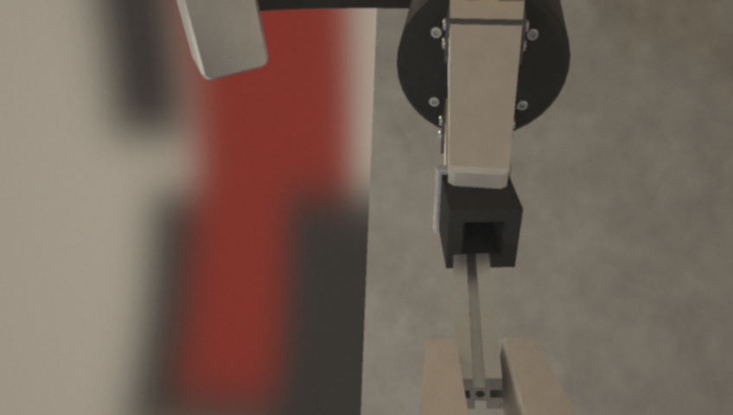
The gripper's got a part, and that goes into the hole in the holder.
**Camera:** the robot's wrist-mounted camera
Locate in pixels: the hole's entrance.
[483, 239]

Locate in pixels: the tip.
[471, 267]

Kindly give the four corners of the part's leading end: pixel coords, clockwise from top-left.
[453, 254], [488, 253], [490, 280], [455, 282]

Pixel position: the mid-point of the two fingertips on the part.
[476, 358]

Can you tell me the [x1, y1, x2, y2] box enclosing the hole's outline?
[462, 223, 504, 255]

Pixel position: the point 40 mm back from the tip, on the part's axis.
[478, 375]

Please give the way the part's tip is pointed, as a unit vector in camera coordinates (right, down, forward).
[0.12, -0.53, 0.84]

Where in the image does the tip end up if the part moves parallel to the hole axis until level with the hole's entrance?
[468, 253]

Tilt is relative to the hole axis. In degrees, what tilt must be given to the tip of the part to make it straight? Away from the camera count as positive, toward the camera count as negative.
-2°

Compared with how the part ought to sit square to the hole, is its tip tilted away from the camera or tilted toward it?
Away from the camera

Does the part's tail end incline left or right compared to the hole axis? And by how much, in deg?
Left, 6 degrees

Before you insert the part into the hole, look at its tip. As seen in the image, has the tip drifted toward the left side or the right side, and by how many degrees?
The right side, 6 degrees

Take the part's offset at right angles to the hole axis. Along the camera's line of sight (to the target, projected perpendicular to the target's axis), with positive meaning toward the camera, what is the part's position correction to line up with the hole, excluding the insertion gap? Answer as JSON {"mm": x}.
{"mm": 4}

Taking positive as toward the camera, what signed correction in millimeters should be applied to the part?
+4 mm

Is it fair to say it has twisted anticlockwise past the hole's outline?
Yes

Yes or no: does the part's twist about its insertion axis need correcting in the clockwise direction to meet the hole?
Yes

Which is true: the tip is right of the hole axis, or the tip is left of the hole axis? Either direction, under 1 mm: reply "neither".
Left

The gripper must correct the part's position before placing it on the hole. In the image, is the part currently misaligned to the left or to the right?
To the left
